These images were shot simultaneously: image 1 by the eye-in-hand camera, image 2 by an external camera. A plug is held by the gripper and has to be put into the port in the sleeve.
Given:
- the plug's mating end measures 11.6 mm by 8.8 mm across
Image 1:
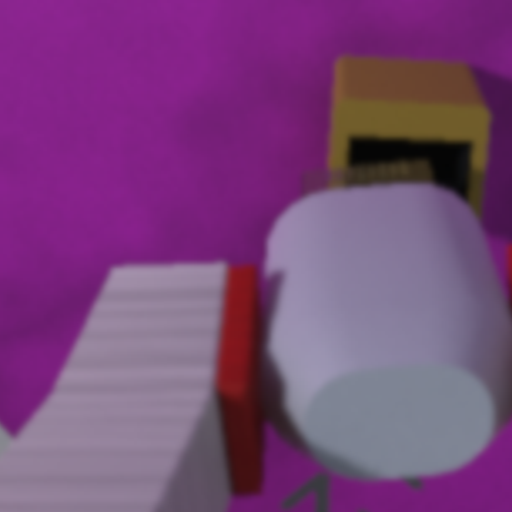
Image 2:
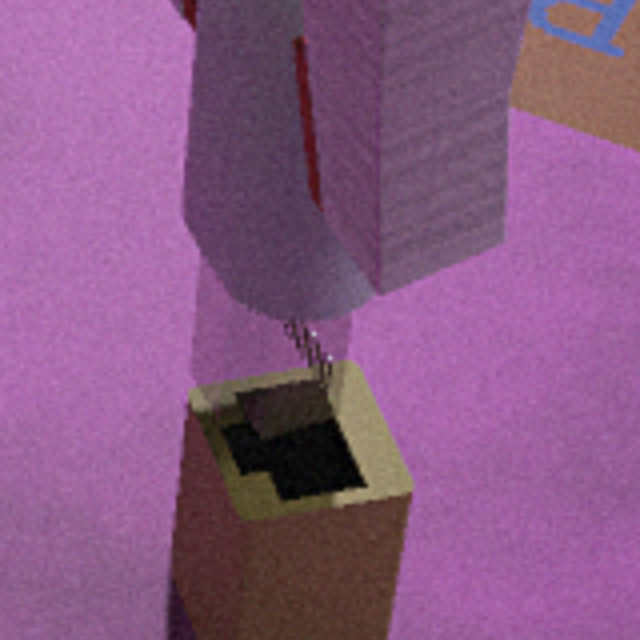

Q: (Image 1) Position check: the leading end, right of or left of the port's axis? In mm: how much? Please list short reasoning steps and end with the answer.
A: Leading end at [367, 197], port at [408, 172]
Gap along the axis ≈ 3.3 mm
Pushed straight in, it lands at [367, 187]
Its miss has a component of 42.7 px left
Scale that way ≈ 10.44 px/mm
Offset = 42.7 / 10.44 = 4.1 mm
So: left, 4.1 mm
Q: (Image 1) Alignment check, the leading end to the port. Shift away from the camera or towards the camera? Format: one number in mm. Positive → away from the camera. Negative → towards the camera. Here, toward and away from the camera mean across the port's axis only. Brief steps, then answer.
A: Image 1: leading end at [367, 197], port at [408, 172]
Image 2: leading end at [267, 378], port at [300, 439]
Let g be the gap along the axis, d the offset away from image 1's camera, and s the offset to the right in image 1
s ≈ -4.1 mm
In image 1 it looks 1.7 mm out along the axis: 0.29 g + 0.96 d + 0.05 s = 1.7
In image 2 it looks 4.3 mm out along the axis: 0.7 g - 0.41 d - 0.59 s = 4.3
Solving: g = 3.3 mm, d = 1.0 mm
So: -1.0
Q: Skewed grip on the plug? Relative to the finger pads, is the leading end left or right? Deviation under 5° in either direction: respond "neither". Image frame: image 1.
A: neither
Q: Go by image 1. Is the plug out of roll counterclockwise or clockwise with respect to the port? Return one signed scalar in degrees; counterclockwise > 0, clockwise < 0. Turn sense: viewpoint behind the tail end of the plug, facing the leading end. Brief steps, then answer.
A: Across its leading end, its midline runs from [306, 202] to [429, 191]
Matched to the port, that would run from [306, 194] to [429, 200]
So it's rolled about 8° counterclockwise
So: 8
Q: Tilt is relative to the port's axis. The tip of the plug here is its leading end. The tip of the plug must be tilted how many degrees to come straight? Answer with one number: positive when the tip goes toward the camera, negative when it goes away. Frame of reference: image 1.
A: -2°
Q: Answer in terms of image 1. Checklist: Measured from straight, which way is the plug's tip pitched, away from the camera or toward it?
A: The tip is pitched 2° toward the camera.
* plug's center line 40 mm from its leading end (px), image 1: [393, 378]
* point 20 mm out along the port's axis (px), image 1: [420, 238]
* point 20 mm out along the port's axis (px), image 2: [326, 252]
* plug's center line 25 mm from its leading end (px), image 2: [292, 144]
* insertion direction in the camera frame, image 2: [-0.01, 0.66, 0.75]
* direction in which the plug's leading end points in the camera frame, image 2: [0.00, 0.64, 0.77]
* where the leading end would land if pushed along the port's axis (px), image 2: [263, 408]
